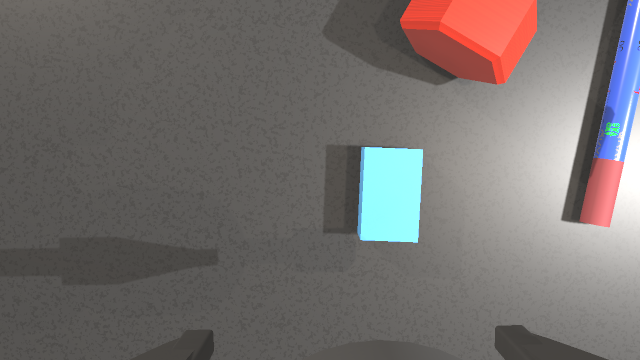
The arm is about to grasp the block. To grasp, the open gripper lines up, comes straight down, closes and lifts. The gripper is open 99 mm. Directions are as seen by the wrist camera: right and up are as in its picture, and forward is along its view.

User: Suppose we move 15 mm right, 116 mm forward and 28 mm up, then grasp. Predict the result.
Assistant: It's held firmly, and lifts cleanly.

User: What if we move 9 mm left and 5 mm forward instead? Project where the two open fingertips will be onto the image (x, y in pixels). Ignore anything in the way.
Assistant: (192, 336) and (464, 332)

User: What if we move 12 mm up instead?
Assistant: (214, 307) and (494, 303)
